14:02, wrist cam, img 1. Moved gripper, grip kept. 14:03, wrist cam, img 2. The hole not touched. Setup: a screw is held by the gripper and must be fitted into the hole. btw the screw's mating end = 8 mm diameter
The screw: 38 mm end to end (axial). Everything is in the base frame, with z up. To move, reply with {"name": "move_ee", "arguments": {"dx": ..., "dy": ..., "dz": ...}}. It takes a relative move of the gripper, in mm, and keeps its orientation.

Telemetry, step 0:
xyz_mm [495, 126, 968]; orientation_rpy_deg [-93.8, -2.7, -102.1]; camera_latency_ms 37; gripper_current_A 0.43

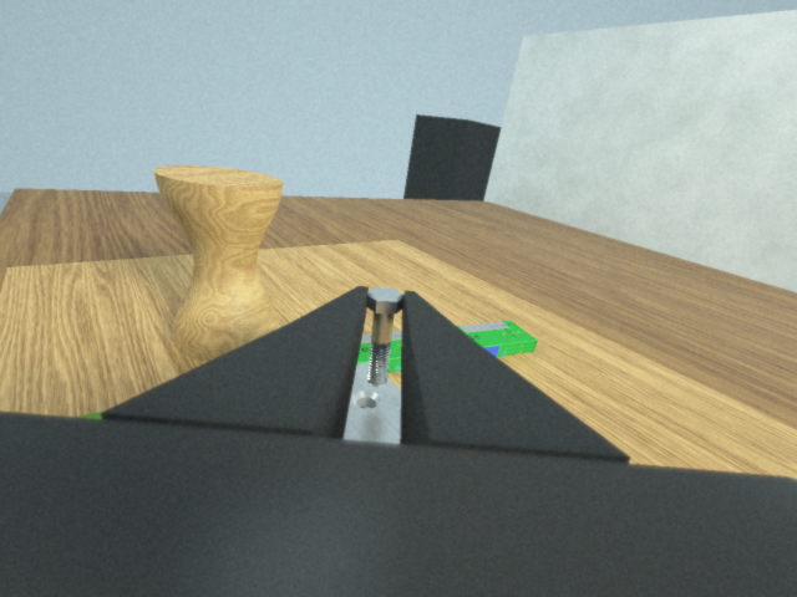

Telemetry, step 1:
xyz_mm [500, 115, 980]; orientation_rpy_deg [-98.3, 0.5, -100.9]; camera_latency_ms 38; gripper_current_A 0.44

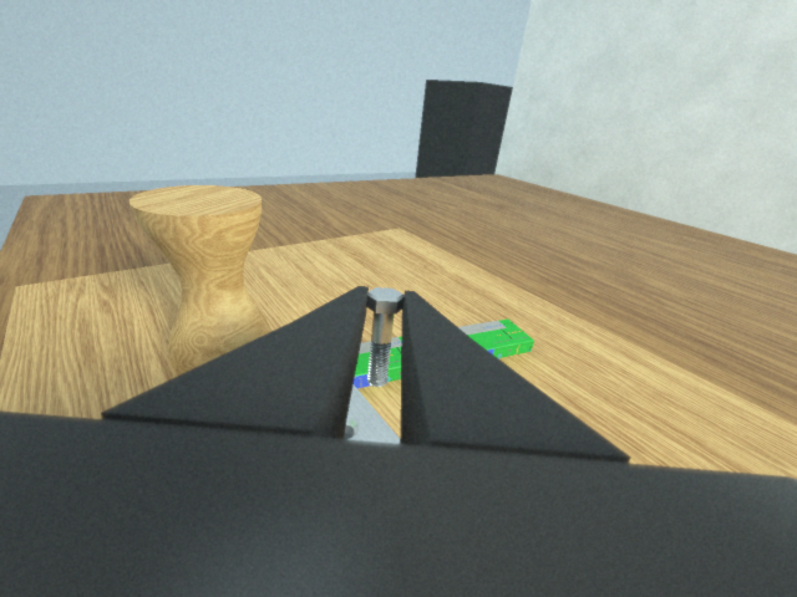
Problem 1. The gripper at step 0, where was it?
[495, 126, 968]
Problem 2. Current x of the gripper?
500
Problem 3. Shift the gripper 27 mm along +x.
{"name": "move_ee", "arguments": {"dx": 27, "dy": 0, "dz": 0}}
